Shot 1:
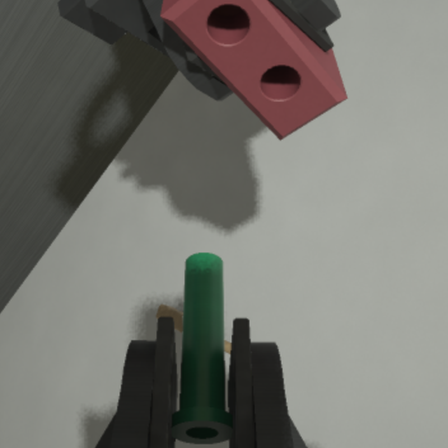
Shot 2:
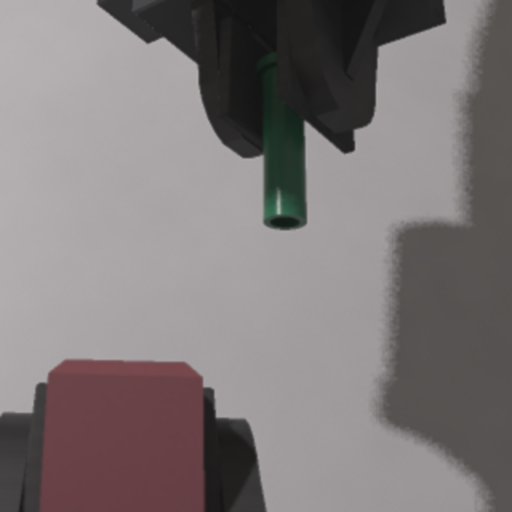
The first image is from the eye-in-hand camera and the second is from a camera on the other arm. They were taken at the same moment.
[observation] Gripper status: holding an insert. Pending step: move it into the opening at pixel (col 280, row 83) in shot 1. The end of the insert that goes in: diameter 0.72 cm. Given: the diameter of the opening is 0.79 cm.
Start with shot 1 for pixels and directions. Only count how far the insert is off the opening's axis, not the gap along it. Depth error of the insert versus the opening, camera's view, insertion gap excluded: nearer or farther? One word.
farther
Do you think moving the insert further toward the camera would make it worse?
No
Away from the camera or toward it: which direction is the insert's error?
Away from the camera.
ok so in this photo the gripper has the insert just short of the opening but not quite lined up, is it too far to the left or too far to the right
too far to the left
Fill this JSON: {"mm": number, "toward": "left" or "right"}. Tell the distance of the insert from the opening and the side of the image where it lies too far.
{"mm": 16.0, "toward": "left"}
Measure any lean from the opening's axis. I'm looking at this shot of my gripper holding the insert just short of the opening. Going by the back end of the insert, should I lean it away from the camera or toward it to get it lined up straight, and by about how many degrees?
Toward the camera, 5.8°
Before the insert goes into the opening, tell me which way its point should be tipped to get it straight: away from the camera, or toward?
Away
